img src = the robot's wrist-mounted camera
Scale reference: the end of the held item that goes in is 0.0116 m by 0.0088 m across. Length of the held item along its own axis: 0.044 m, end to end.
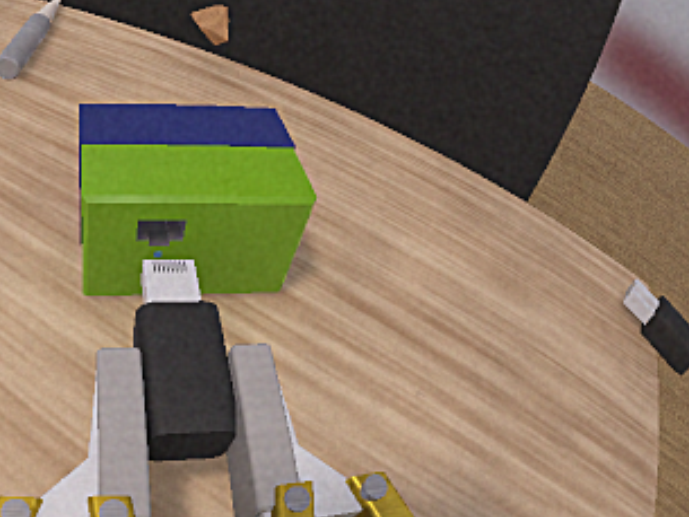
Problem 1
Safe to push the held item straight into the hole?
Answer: Yes. It's lined up and straight, so guide it straight in.
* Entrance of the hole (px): (161, 230)
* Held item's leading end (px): (166, 268)
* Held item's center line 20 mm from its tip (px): (176, 340)
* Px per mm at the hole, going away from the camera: 2.8
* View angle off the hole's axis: 45°
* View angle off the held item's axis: 49°

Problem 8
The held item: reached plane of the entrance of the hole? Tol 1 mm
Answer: No
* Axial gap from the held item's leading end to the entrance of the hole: 12.5 mm
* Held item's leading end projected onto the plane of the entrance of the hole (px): (161, 230)
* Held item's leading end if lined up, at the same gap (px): (166, 268)
